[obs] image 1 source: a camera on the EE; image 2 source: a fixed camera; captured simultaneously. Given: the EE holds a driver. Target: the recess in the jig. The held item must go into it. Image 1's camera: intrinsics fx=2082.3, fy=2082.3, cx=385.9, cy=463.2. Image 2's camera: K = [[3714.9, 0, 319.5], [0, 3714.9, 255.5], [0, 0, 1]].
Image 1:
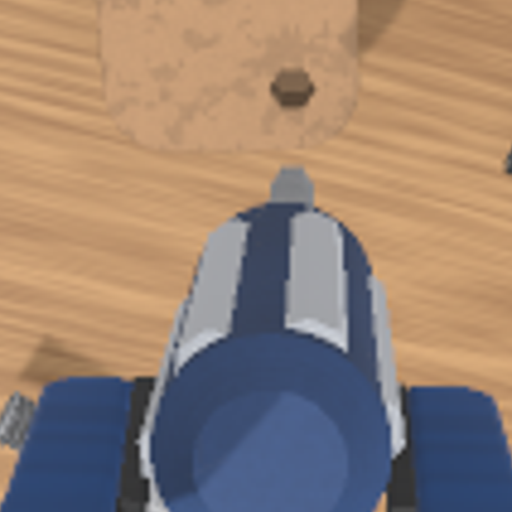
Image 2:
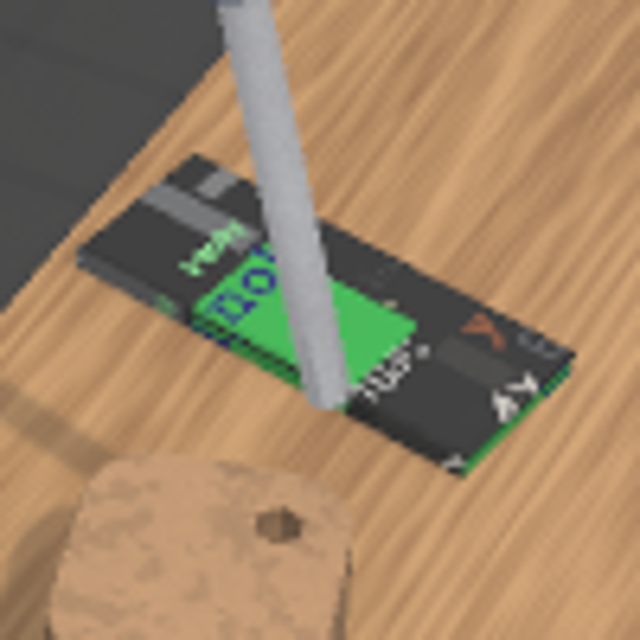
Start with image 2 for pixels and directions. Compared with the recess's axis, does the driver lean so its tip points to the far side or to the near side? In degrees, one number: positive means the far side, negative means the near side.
-2
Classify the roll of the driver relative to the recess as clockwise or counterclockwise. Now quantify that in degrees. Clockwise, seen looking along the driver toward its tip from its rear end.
Hard to tell from this view: somewhere between 20° clockwise and 10° counterclockwise. I'd look again from closer, or from another side.
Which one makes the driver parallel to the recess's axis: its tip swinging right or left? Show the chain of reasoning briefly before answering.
Tip at [329, 396]
50 mm back along its center line: [244, 6]
If it were straight, that would be at [356, 12]
The difference has a component of 111.9 px left
At about 10.73 px/mm, that's 111.9 / 10.73 = 10.4 mm
Its rear end leans asin(10.4 / 50) = 12° that way, so its tip points right
So: left
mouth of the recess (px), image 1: [292, 89]
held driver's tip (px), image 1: [292, 184]
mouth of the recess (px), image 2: [278, 524]
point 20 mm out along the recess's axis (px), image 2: [286, 389]
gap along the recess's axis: 20.0 mm
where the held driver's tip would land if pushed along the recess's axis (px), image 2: [319, 531]
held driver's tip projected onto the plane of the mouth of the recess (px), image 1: [293, 123]
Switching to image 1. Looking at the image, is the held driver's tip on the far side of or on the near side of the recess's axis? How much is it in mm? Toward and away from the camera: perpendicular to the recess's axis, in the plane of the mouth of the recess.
4.5 mm to the far side
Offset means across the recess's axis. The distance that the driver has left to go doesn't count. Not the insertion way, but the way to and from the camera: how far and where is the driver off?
4.5 mm too far from the camera
